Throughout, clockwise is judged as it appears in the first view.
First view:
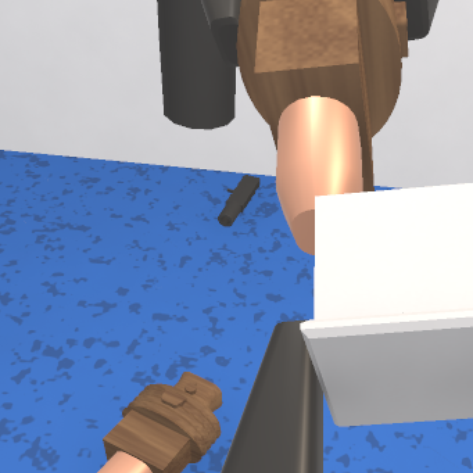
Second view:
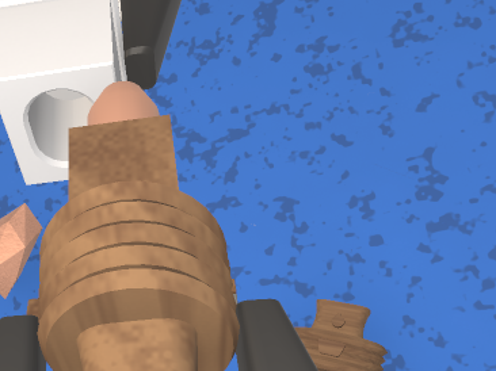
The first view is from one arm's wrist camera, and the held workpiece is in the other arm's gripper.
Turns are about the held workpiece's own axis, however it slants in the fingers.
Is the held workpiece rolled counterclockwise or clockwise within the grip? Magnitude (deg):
clockwise, 3 degrees
